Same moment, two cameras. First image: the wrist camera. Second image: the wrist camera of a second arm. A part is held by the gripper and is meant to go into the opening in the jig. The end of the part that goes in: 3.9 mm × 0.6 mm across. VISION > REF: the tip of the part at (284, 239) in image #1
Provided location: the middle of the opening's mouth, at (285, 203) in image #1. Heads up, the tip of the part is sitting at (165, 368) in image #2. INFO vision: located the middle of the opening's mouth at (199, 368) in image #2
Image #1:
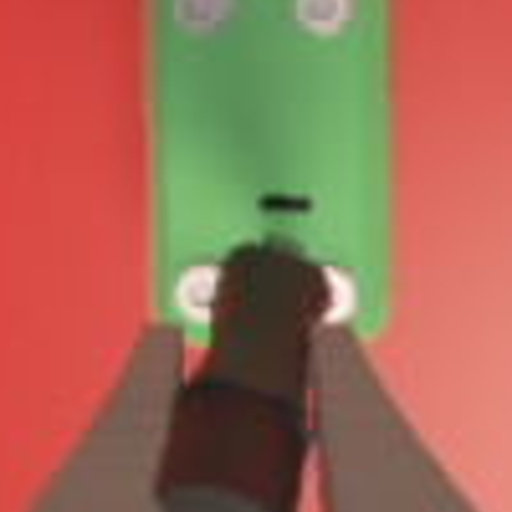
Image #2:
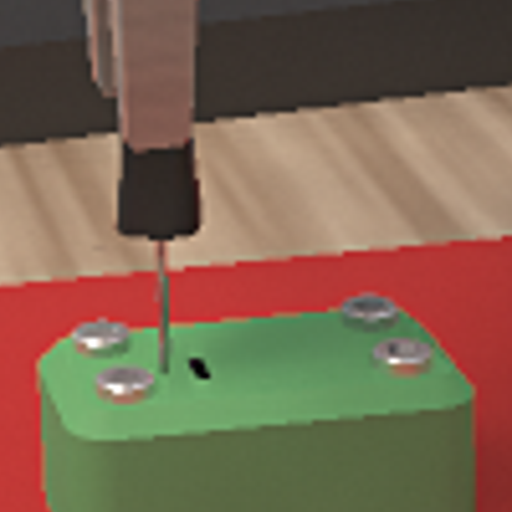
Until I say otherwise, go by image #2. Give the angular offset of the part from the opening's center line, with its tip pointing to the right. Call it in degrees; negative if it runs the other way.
0
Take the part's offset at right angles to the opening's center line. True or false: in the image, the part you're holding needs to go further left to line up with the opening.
False
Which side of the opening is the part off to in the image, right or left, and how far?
Left, 3 mm
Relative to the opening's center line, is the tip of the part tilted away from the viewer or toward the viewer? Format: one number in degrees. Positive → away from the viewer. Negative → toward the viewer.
0
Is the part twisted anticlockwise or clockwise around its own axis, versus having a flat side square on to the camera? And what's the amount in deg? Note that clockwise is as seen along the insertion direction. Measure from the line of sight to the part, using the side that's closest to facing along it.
Hard to tell from this view: probably between 27° clockwise and 25° anticlockwise. I'd look again from closer, or from another side.
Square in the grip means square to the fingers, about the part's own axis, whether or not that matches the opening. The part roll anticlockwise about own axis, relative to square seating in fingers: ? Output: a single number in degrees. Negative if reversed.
-17
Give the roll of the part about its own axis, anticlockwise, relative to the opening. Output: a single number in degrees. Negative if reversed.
-17
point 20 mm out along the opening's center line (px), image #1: (264, 284)
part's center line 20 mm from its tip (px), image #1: (264, 326)
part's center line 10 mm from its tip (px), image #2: (161, 259)
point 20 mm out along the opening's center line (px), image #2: (191, 148)
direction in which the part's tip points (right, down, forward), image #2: [0.08, 0.96, 0.26]
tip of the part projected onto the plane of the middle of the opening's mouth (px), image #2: (165, 371)
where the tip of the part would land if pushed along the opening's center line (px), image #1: (284, 238)
